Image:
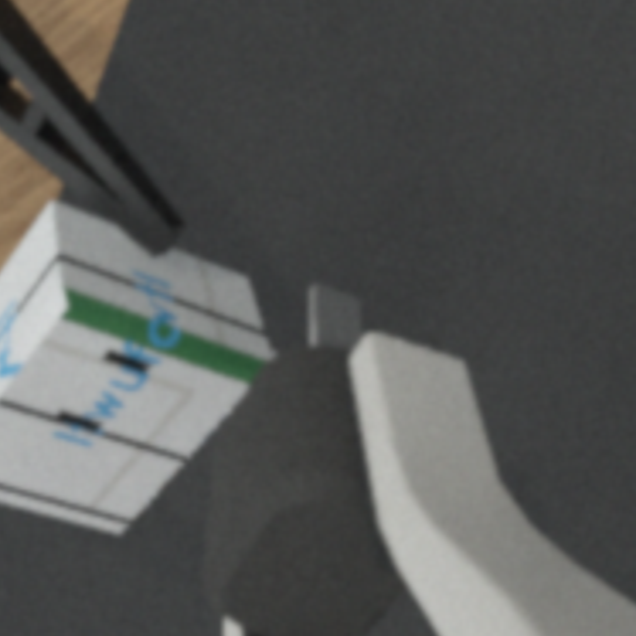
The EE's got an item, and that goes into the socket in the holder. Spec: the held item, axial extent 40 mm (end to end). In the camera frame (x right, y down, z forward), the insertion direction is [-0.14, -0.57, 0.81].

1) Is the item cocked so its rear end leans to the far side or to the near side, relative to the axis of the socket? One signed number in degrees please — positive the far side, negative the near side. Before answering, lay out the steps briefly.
If it were straight, the item would be seen about 48° from end-on
It's seen about 40° from end-on
Its rear end leans 48 - 40 = 8° to the near side, so its tip points to the far side
=> -8
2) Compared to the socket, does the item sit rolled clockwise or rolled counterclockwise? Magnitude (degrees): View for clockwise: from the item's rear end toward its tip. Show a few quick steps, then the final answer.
Across its tip, its midline runs from [291, 318] to [334, 335]
Matched to the socket, that would run from [293, 315] to [332, 338]
So it's rolled about 11° counterclockwise
=> Counterclockwise, 11°
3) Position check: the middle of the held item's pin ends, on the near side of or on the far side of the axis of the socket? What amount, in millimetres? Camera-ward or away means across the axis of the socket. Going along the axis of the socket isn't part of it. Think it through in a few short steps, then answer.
Tip at [313, 327], socket at [102, 392]
Gap along the axis ≈ 1.4 mm
Pushed straight in, it lands at [310, 320]
Its miss has a component of 20.1 px to the near side
Scale that way ≈ 5.13 px/mm
Offset = 20.1 / 5.13 = 3.9 mm
=> Near side, 3.9 mm
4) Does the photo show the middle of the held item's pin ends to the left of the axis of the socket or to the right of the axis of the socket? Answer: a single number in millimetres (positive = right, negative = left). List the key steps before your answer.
Tip at [313, 327], socket at [102, 392]
Gap along the axis ≈ 1.4 mm
Pushed straight in, it lands at [310, 320]
Its miss has a component of 219.0 px right
Scale that way ≈ 7.43 px/mm
Offset = 219.0 / 7.43 = 29.5 mm
=> 29.5
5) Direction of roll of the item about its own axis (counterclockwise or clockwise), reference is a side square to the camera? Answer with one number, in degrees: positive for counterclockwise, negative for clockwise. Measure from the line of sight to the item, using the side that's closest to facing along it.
-26
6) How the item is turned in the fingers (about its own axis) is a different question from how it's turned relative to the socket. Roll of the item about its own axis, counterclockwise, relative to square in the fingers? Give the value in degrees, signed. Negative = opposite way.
0
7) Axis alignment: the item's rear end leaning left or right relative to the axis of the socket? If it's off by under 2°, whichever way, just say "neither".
Left
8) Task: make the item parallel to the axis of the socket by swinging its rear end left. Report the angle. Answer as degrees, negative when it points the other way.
-14
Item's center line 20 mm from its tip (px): [314, 437]
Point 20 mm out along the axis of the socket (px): [120, 516]
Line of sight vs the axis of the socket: 48°
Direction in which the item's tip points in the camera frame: [0.12, -0.51, 0.85]
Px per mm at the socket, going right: 7.4
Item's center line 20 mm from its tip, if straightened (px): [356, 447]
